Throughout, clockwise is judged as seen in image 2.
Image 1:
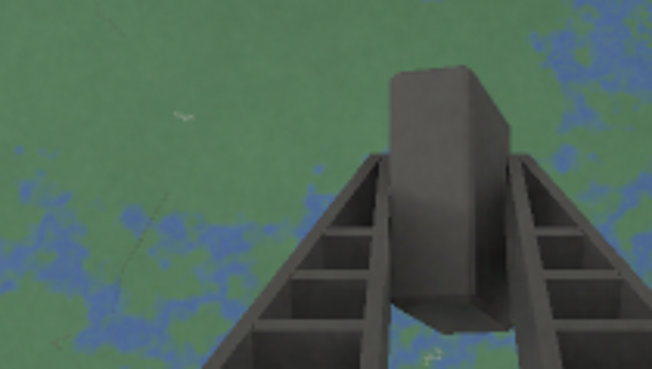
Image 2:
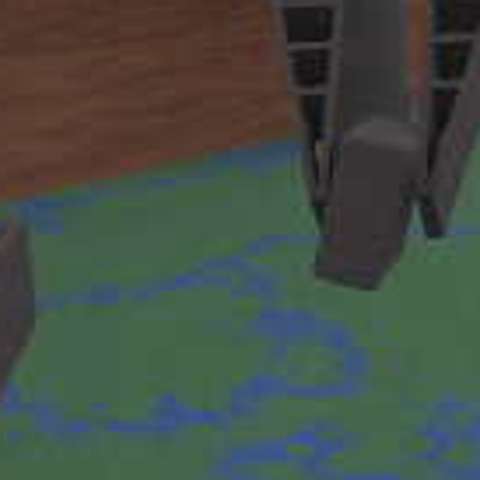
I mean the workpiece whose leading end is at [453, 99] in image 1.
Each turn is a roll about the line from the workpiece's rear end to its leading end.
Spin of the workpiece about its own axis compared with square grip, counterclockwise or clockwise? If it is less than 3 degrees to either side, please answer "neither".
clockwise
